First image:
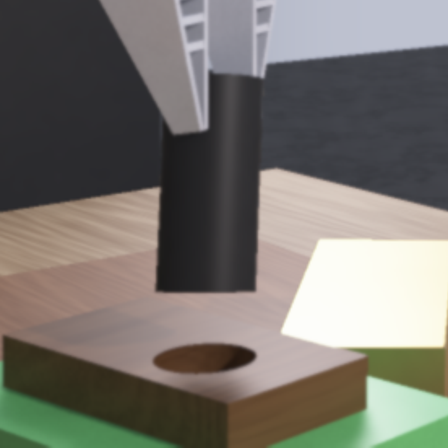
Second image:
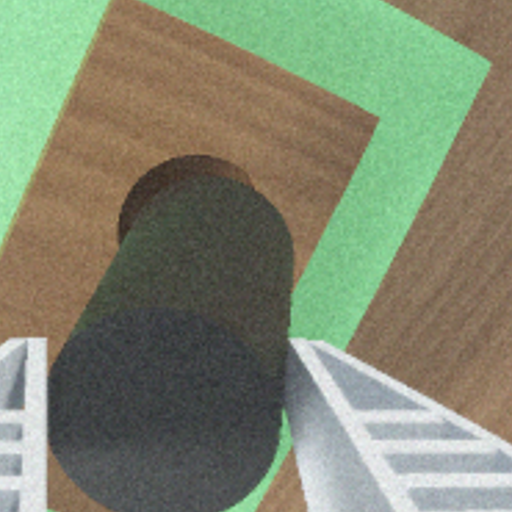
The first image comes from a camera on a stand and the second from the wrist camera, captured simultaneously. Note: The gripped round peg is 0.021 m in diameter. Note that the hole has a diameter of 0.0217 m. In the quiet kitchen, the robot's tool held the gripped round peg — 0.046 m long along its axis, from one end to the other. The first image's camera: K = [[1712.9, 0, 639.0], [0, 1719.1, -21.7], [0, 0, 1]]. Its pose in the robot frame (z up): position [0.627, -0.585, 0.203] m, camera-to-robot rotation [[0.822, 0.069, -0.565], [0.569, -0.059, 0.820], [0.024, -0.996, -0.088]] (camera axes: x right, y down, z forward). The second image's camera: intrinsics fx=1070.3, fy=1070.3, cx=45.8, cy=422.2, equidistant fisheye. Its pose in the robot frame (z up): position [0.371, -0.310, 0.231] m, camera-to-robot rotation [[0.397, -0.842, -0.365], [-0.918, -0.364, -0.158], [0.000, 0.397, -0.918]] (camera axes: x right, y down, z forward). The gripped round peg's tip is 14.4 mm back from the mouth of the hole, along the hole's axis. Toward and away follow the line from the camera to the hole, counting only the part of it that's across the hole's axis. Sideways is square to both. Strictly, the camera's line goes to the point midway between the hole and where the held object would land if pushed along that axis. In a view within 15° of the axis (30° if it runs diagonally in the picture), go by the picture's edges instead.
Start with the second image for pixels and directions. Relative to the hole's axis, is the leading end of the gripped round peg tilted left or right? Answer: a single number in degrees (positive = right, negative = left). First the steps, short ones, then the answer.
Leading end at (210, 257)
30 mm back along its center line: (182, 350)
If it were straight, that would be at (254, 333)
The difference has a component of 71.1 px left
At about 10.07 px/mm, that's 71.1 / 10.07 = 7.1 mm
Its tail end leans asin(7.1 / 30) = 14° that way, so its leading end points right
=> 14
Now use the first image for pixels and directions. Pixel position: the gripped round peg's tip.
(206, 292)
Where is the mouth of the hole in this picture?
(205, 358)
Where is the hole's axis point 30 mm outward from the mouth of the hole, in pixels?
(205, 219)
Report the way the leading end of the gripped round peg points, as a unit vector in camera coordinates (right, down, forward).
[0.00, 0.99, -0.16]
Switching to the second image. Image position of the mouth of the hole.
(195, 232)
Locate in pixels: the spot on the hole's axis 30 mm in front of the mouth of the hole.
(231, 293)
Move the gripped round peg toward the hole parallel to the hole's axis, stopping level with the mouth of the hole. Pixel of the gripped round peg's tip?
(195, 230)
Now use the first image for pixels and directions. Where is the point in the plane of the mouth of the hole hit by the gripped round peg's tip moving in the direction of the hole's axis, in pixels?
(205, 358)
